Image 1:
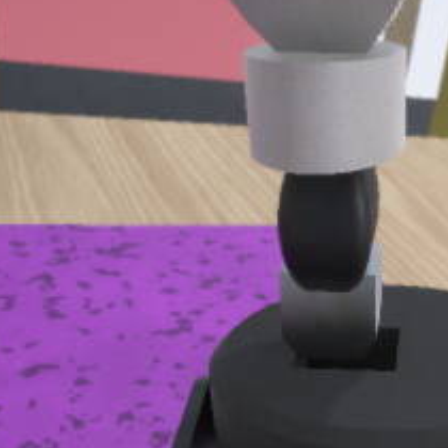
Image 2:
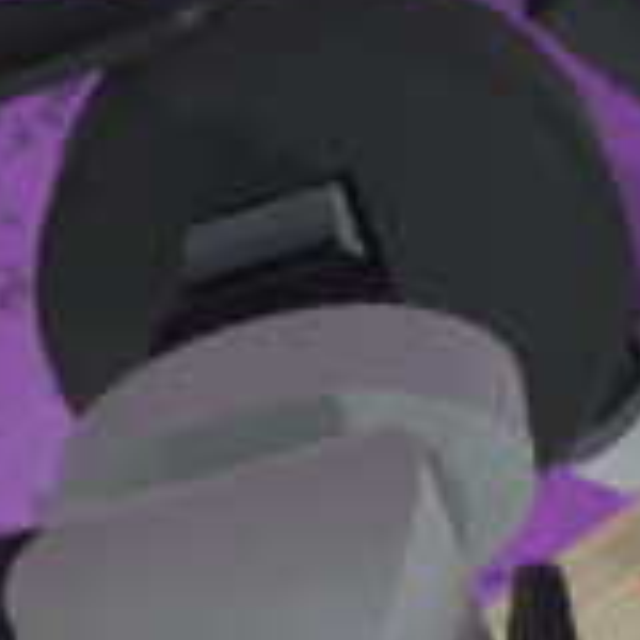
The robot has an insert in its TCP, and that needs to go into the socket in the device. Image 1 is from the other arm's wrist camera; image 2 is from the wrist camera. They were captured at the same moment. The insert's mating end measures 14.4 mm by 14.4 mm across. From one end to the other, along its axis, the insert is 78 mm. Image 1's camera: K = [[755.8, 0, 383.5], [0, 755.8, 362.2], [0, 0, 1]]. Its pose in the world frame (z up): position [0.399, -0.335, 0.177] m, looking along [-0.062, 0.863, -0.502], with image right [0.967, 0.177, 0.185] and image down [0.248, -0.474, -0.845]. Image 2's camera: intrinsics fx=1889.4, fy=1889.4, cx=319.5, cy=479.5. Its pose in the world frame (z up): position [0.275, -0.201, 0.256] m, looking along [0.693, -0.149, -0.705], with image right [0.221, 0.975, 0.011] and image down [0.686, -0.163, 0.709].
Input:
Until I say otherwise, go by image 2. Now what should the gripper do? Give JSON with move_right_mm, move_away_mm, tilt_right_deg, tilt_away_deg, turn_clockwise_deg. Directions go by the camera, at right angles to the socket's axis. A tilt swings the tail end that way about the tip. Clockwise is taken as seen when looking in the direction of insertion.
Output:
{"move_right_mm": 0.8, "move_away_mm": 2.1, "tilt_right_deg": 0, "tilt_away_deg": 0, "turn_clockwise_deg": 0}

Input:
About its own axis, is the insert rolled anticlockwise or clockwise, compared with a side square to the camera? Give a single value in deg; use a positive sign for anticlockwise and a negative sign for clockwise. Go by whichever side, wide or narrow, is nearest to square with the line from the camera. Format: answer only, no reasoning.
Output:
21

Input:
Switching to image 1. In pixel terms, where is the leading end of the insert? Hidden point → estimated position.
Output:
(335, 344)

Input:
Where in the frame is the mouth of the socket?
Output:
(348, 346)

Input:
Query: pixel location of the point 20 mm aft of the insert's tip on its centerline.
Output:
(331, 227)

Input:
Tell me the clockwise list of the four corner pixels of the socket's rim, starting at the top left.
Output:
(306, 325), (400, 327), (395, 371), (290, 367)

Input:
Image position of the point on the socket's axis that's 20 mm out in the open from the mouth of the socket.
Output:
(346, 229)

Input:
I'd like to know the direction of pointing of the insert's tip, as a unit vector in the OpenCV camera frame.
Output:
[-0.01, 0.89, 0.45]

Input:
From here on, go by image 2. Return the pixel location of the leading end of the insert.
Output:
(289, 250)

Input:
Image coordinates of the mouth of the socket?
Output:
(296, 269)

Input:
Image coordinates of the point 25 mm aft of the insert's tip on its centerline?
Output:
(285, 388)

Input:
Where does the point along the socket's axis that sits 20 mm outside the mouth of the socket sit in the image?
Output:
(294, 377)

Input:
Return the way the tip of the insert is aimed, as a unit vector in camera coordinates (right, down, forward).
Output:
[0.00, -0.56, 0.83]

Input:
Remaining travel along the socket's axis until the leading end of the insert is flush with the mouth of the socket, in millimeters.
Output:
0.2 mm

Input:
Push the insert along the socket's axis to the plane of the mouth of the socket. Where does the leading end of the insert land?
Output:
(289, 249)

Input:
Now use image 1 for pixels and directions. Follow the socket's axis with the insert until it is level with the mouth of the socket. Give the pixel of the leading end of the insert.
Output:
(335, 346)
